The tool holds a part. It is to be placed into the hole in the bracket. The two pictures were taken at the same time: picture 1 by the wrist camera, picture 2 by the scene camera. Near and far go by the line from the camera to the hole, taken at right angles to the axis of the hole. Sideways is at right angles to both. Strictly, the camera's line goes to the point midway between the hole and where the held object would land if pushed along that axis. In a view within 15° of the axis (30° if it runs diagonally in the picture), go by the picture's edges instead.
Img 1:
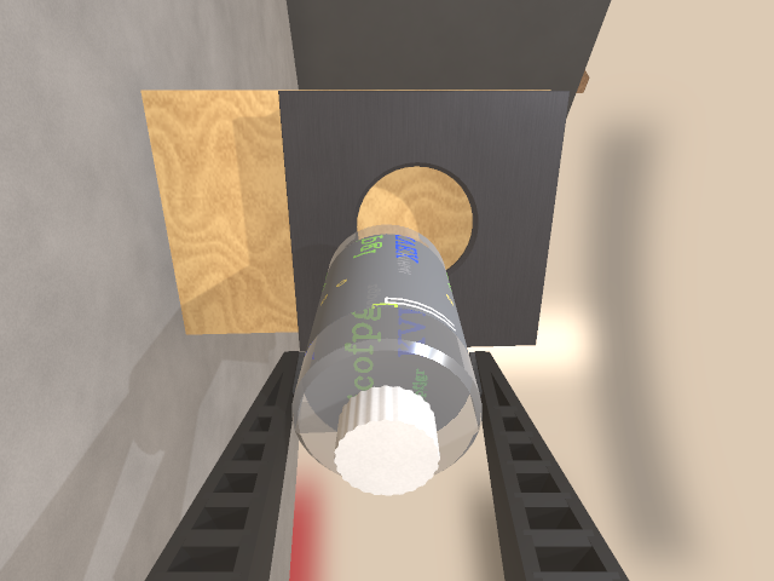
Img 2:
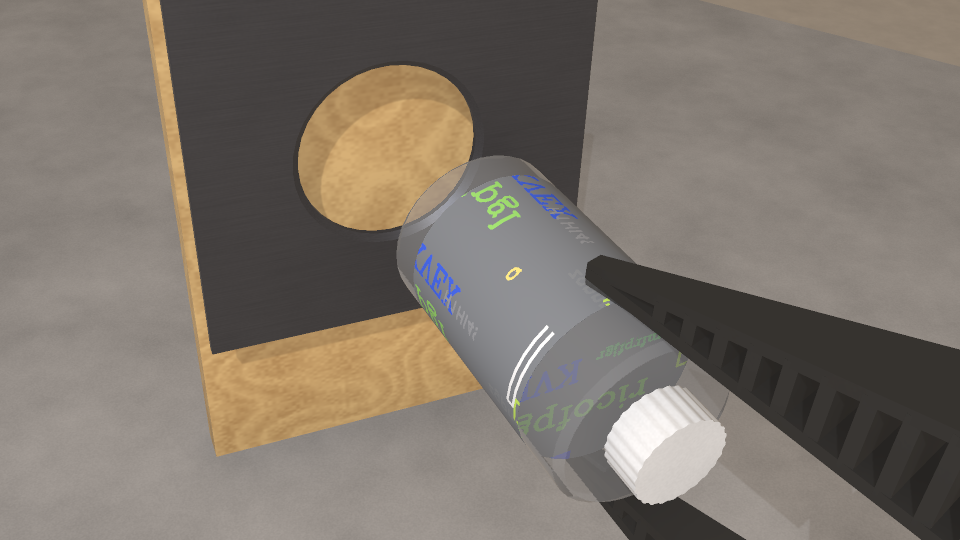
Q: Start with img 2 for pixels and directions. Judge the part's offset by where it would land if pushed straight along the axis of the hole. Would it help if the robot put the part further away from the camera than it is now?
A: No
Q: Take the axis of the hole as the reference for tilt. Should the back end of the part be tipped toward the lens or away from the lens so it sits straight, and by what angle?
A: Toward the lens, 5°
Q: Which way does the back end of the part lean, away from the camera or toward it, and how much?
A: Away from the camera, 5 degrees.
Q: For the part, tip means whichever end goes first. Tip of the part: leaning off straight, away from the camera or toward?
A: Toward
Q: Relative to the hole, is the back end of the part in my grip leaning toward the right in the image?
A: Yes
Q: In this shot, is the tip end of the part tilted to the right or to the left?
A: It's tilted to the left.
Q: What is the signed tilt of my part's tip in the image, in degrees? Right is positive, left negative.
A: -3°
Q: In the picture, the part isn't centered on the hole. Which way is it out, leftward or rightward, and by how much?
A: Rightward, 6.3 mm
